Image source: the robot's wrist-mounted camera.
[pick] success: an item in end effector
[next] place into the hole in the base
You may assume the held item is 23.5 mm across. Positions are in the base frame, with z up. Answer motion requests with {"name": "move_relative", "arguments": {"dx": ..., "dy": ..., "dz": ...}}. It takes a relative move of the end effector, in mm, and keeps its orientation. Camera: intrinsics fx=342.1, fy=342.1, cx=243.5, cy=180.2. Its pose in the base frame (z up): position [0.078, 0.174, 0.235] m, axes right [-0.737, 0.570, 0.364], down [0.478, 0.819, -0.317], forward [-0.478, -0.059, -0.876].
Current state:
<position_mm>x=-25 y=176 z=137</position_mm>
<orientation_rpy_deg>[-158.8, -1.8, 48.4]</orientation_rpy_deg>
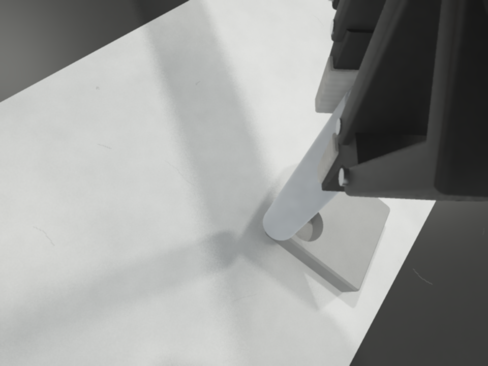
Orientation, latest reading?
[-158.8, -1.8, 48.4]
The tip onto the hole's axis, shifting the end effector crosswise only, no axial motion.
{"name": "move_relative", "arguments": {"dx": -20, "dy": 12, "dz": 0}}
